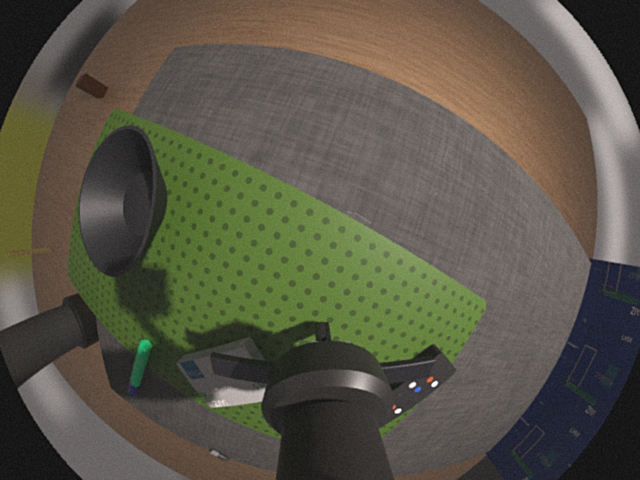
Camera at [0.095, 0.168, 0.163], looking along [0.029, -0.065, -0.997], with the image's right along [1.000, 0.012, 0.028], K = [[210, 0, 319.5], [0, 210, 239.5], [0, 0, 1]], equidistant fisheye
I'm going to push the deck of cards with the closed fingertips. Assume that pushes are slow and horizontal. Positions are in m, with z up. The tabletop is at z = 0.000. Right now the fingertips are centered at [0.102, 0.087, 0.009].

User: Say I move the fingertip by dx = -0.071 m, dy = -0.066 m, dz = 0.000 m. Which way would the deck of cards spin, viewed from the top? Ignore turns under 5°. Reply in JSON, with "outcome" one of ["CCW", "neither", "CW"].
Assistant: {"outcome": "CW"}
